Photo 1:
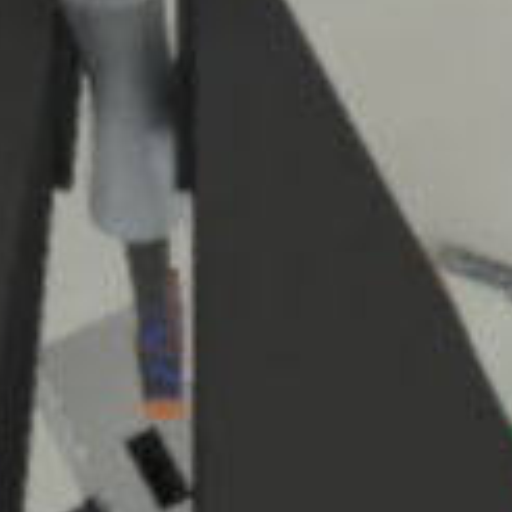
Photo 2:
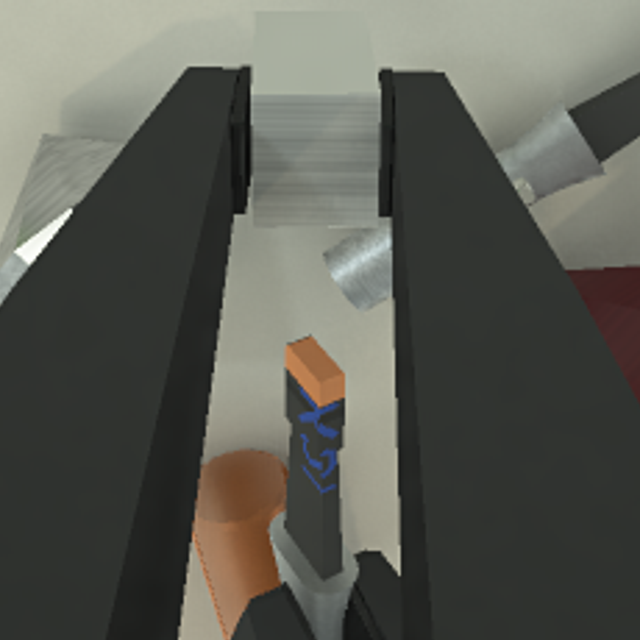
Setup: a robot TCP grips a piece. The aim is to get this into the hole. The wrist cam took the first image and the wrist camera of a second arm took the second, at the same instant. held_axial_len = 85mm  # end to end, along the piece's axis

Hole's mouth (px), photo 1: (158, 468)
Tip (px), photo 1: (165, 381)
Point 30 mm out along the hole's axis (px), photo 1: (161, 356)
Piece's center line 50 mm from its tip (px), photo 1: (126, 43)
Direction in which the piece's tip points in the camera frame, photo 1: [0.06, 0.64, 0.76]
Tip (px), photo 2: (315, 358)
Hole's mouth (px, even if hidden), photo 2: (319, 185)
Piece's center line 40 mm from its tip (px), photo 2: (312, 571)
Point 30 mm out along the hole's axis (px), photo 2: (318, 397)
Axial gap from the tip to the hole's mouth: 24 mm
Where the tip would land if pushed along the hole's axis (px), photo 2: (315, 186)
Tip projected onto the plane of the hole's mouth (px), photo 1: (162, 469)
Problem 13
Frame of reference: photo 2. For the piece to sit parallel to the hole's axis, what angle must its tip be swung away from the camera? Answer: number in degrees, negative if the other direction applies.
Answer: 9
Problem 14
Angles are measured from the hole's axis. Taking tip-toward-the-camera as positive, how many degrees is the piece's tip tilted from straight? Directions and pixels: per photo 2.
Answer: 9 degrees
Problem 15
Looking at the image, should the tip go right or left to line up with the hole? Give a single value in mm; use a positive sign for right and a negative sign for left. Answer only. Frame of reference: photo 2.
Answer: 0
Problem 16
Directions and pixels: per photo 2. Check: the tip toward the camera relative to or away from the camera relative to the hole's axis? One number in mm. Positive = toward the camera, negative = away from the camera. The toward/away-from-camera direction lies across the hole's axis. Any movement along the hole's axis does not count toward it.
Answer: 0
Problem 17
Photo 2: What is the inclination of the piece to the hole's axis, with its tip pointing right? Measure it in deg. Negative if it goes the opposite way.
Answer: 0
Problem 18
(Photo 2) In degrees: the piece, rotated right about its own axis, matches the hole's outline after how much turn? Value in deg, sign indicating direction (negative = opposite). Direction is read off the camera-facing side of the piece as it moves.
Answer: -29
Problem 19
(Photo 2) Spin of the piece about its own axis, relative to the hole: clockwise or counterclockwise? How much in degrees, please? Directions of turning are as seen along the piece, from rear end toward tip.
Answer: Clockwise, 29°
